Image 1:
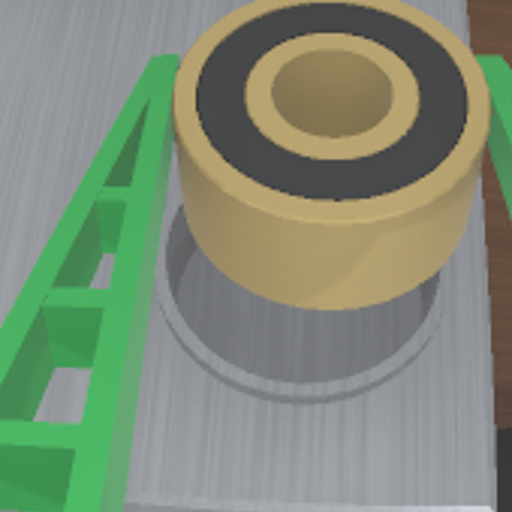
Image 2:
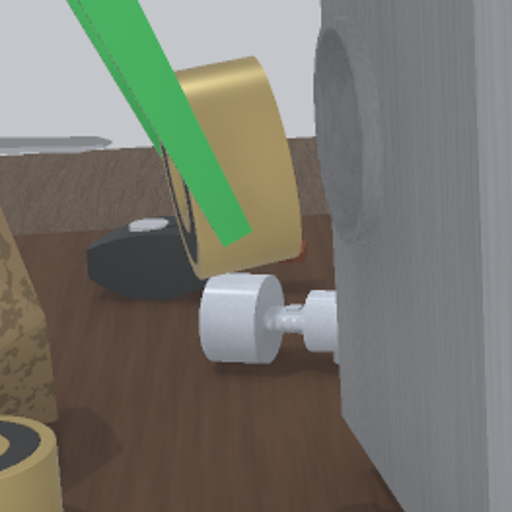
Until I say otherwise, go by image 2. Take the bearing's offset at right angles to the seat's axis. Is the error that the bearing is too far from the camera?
Yes
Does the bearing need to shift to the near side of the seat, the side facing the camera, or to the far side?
near
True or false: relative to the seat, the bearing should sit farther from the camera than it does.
False
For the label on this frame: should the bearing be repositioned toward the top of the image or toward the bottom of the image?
Top
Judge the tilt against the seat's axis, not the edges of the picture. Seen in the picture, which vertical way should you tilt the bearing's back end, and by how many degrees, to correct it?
Up, 7°
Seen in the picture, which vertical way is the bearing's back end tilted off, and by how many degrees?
Down, 7°
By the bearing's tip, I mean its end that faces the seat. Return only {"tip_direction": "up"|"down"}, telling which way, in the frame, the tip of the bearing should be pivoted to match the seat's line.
{"tip_direction": "down"}
